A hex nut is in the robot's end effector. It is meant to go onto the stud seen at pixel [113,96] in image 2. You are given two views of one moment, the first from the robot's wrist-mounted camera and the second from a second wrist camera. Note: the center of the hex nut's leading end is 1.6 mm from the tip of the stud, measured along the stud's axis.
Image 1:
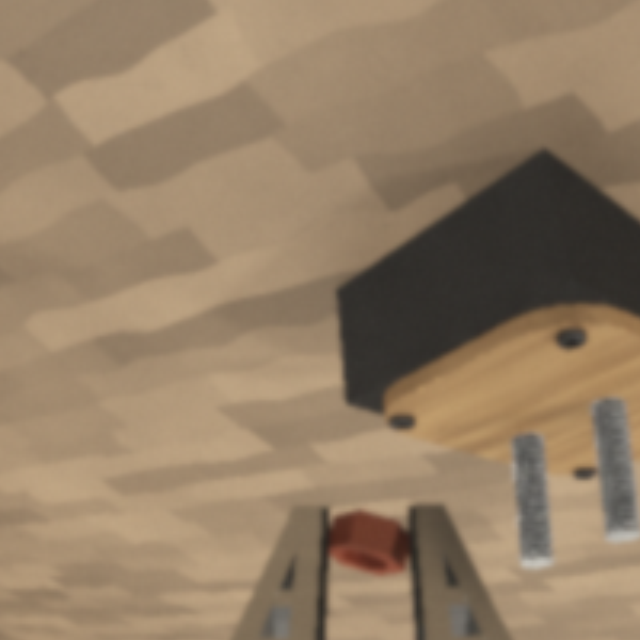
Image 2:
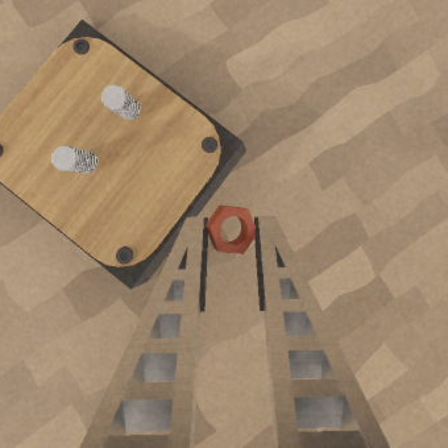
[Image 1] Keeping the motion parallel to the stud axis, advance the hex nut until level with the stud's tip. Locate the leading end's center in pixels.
(374,514)
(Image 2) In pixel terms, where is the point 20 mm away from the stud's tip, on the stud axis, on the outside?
(93,80)
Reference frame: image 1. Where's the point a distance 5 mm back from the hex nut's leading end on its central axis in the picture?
(364,559)
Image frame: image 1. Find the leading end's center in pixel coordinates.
(374,525)
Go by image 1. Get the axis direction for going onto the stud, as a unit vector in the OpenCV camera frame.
[-0.02, -0.87, 0.50]
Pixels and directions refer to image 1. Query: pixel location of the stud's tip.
(537,563)
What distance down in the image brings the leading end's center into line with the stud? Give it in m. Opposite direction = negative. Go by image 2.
-0.0304
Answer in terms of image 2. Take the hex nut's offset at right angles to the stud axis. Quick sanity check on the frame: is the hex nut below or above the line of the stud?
Below
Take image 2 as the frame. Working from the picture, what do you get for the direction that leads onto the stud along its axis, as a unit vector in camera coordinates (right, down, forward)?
[-0.01, 0.17, 0.99]
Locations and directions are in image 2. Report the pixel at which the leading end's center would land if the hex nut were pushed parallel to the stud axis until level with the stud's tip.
(228,227)
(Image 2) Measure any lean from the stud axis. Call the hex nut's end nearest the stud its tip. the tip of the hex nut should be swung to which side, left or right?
right
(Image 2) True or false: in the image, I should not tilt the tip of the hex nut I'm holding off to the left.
True
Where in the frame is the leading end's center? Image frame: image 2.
(228,227)
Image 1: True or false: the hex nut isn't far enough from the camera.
True
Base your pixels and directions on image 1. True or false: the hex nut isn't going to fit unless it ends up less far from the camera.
False
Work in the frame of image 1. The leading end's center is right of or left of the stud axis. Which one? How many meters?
left, 0.0238 m
